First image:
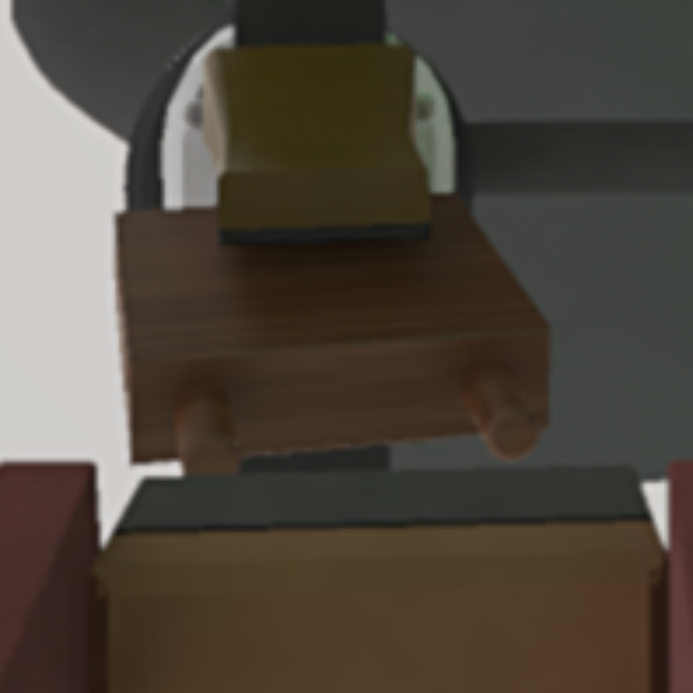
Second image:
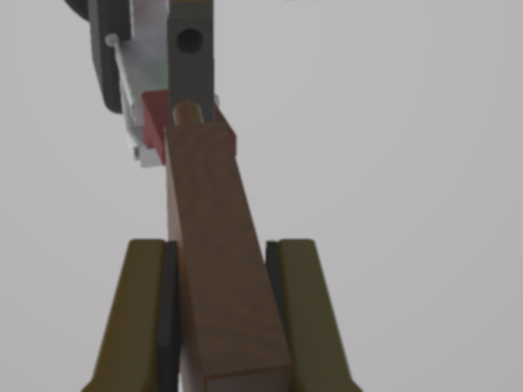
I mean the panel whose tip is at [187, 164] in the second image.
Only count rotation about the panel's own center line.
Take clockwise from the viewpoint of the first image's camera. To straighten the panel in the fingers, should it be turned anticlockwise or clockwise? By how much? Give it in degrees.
clockwise, 1 deg
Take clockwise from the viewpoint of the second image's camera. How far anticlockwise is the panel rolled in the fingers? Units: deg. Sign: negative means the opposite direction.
-1
